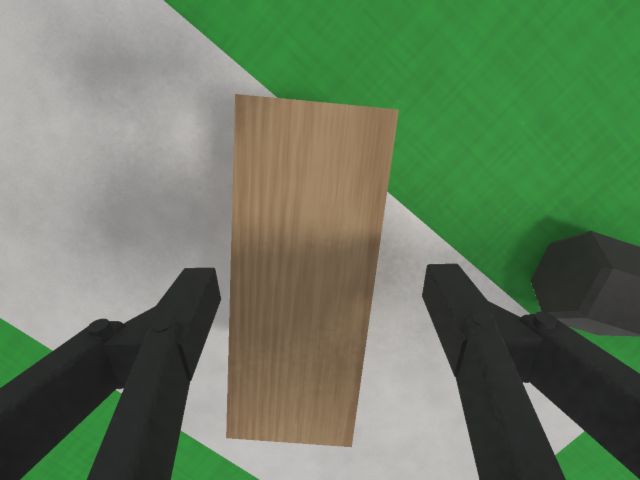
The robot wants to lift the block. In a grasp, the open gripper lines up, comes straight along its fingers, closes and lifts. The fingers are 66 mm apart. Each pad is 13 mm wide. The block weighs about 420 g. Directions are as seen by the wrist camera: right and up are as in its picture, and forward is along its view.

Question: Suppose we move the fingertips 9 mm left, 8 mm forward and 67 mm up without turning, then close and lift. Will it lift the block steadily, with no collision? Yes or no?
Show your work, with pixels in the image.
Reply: Open fingertips: (198, 87) and (389, 84)
Their height above the table: 84 mm
Way in: clear.
The fingers overlap it by 5 mm from their tips.
They meet a corner or a slope.
That's too steep for friction to hold.
Answer: No
